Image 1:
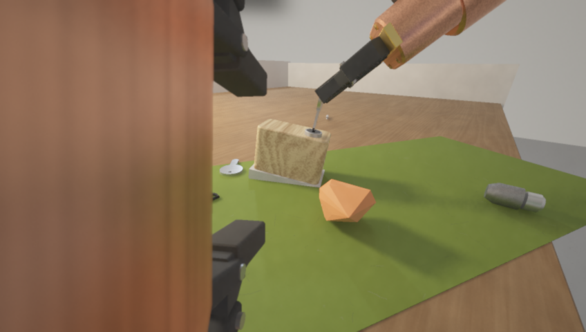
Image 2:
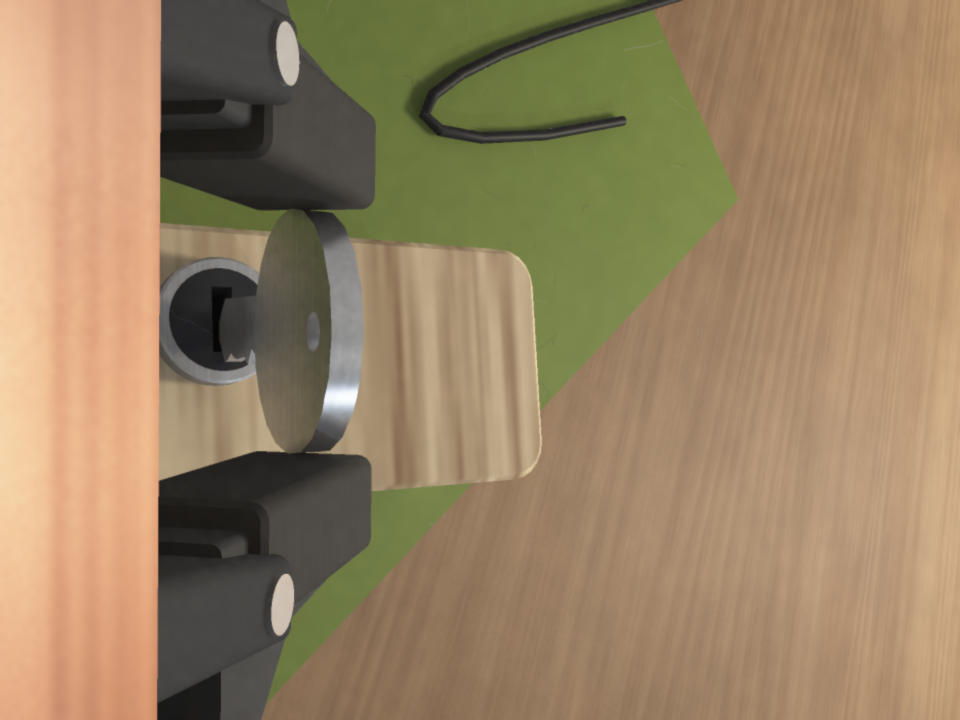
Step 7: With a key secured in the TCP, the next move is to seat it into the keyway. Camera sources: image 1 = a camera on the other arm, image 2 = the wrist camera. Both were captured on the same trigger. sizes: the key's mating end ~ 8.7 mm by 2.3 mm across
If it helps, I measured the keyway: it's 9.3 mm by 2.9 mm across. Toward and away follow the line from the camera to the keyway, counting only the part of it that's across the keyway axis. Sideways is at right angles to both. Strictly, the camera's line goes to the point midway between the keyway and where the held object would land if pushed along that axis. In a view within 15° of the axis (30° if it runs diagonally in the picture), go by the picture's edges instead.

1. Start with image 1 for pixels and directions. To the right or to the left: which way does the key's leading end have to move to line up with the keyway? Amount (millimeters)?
0.4 mm right

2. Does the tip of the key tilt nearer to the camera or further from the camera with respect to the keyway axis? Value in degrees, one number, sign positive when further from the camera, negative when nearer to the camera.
-7.5

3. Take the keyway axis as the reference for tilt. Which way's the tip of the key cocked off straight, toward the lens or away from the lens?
Toward

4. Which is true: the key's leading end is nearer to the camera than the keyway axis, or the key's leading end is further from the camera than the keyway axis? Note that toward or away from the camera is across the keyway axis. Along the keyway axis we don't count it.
further

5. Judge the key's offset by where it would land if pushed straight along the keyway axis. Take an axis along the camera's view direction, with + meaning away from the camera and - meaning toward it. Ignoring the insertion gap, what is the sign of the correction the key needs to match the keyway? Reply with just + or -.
-

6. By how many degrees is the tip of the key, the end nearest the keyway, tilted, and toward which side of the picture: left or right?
2.9° to the left

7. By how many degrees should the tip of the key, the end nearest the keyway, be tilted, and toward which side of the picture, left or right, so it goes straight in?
2.9° to the right
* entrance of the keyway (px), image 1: [313, 131]
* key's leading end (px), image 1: [313, 130]
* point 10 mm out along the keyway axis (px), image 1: [315, 121]
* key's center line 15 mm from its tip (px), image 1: [317, 115]
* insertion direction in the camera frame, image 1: [-0.16, 0.89, 0.43]
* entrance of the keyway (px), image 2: [222, 319]
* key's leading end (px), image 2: [227, 330]
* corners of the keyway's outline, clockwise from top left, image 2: [211, 286], [231, 287], [233, 352], [213, 352]
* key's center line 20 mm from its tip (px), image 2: [269, 331]
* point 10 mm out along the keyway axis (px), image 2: [244, 308]
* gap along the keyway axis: 0.4 mm
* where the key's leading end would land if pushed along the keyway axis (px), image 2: [227, 330]
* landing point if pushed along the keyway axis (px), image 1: [313, 130]

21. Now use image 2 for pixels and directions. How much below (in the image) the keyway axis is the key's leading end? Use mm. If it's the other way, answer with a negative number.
1.7

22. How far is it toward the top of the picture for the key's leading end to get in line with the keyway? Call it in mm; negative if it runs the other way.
1.7
